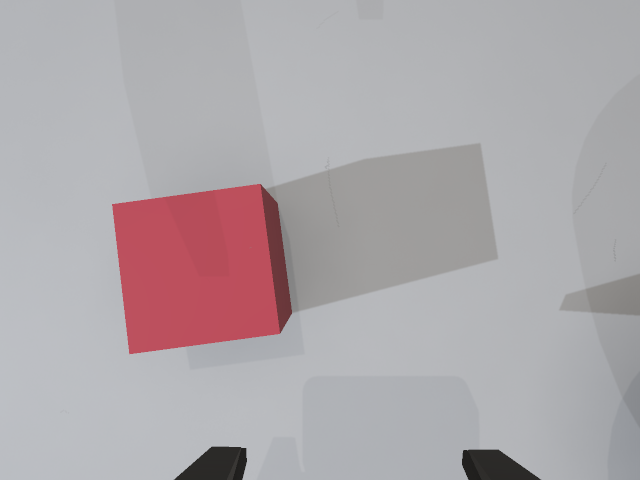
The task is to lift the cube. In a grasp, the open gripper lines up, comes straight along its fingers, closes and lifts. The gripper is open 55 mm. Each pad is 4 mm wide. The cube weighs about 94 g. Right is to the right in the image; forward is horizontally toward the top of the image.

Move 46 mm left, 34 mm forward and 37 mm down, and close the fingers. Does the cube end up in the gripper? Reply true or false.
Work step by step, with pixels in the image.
Open fingertips: (137, 303) and (293, 304)
Their height above the table: 30 mm
Way in: clear.
The fingers overlap it by 18 mm from their tips.
Width at the pads: 48 mm
Once gripped, the pads press on it about 10° from head-on.
Weight: about 94 g
Center of mass: (215, 266)
The pads can hold that.
Answer: true
